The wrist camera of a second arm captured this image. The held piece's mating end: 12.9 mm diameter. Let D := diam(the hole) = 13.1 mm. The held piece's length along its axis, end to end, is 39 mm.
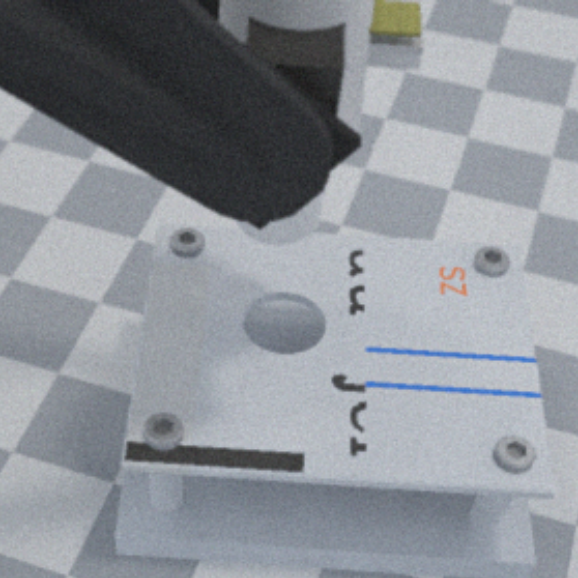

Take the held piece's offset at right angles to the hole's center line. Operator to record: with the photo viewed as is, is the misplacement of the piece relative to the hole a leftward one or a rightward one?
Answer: Leftward

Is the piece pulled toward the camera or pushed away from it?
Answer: pushed

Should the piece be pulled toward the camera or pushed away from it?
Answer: pulled

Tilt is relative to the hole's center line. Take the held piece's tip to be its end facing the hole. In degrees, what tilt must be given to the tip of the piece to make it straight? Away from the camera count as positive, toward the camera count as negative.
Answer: -4°

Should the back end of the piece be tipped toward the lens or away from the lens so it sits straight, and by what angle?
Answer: Away from the lens, 4°
